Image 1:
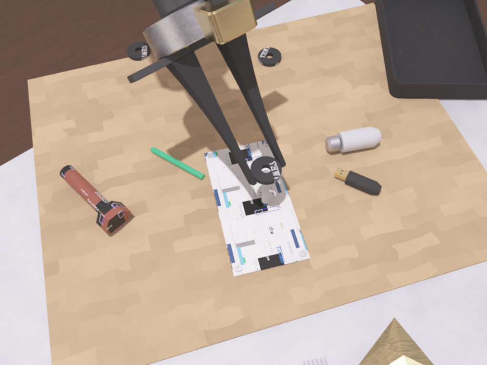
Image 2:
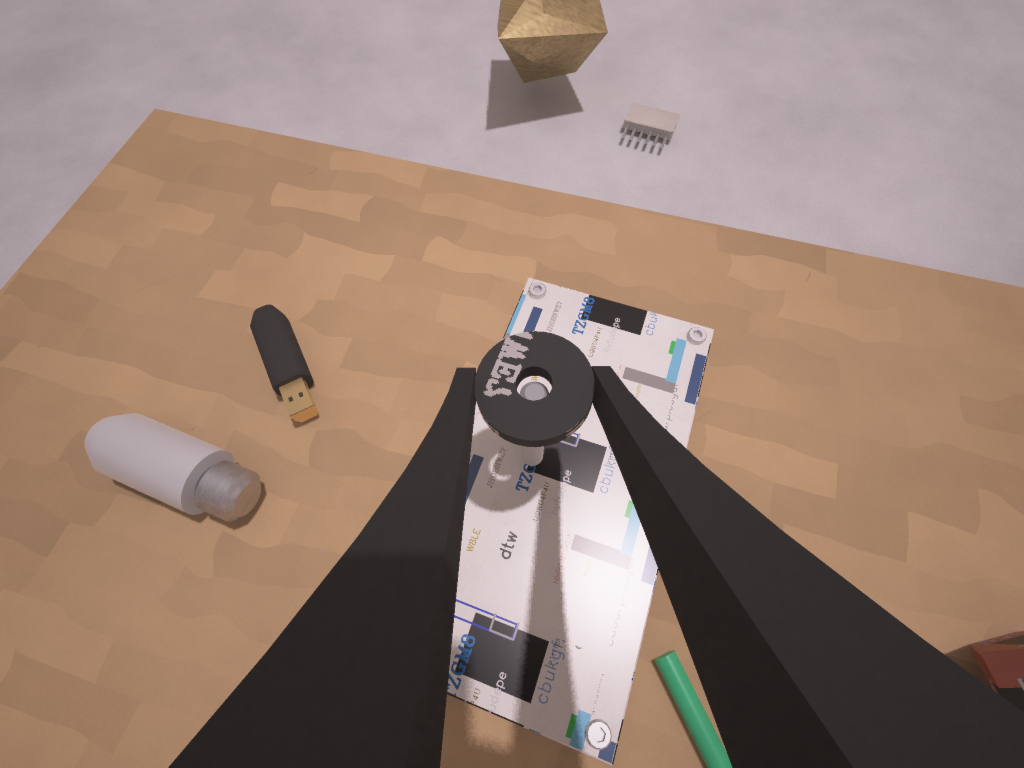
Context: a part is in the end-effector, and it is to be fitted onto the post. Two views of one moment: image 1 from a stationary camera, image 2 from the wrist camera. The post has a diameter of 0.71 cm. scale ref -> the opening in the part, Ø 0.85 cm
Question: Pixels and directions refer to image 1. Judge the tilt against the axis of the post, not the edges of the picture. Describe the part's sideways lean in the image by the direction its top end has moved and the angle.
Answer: Right, 2°
